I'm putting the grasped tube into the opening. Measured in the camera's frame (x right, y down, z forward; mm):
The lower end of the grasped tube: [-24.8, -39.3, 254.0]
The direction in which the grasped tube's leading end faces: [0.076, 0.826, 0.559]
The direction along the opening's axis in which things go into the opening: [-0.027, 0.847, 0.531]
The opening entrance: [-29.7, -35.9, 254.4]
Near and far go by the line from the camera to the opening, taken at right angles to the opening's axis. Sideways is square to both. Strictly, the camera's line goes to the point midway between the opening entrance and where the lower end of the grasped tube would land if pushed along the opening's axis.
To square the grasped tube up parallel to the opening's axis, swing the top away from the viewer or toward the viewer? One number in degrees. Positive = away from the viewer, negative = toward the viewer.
1
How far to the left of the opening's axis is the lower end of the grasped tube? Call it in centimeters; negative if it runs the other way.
-0.49
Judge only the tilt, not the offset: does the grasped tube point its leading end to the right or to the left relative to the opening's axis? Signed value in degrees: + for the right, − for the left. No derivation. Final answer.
6
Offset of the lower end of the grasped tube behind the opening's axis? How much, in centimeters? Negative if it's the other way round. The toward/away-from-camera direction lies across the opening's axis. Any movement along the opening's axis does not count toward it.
0.09
